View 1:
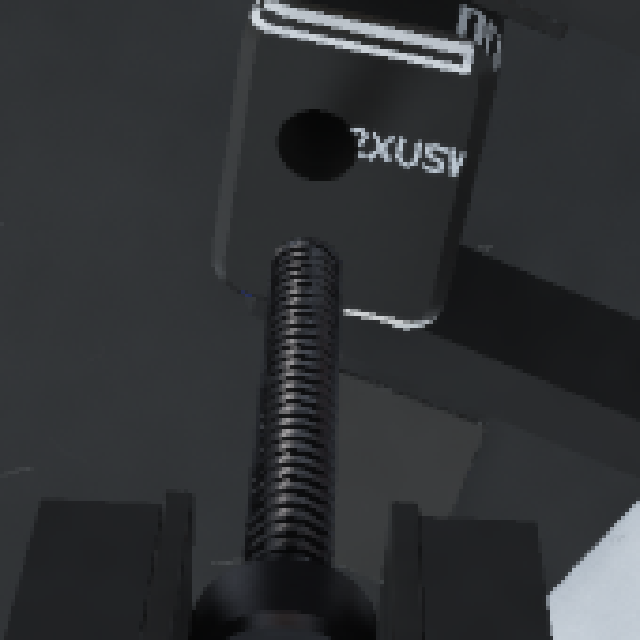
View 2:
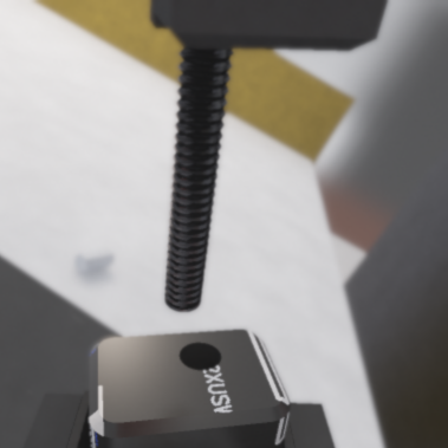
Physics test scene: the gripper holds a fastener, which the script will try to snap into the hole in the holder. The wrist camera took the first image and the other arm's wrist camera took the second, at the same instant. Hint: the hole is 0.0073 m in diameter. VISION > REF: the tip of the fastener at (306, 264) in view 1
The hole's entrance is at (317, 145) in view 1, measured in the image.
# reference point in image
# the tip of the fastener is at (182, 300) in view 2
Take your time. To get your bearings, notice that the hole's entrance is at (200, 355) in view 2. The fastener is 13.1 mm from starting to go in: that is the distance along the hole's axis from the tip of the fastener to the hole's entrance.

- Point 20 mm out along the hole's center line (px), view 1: (277, 267)
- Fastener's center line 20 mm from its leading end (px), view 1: (297, 418)
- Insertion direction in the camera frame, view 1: [0.10, -0.48, 0.87]
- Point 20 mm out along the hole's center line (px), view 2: (208, 255)
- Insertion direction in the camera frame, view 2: [-0.06, 0.84, 0.54]
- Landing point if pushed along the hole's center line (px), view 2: (179, 364)
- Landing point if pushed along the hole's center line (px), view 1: (329, 186)
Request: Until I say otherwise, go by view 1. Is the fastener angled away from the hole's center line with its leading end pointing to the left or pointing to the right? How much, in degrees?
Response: 7 degrees left
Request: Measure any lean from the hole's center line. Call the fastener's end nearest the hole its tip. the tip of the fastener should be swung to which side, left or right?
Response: right
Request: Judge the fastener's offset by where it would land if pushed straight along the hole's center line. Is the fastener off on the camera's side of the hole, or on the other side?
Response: the other side
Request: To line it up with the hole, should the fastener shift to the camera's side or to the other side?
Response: the camera's side
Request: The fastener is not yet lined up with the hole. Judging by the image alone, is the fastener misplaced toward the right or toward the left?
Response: Toward the right
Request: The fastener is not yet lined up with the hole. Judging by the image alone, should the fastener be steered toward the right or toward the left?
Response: Toward the left
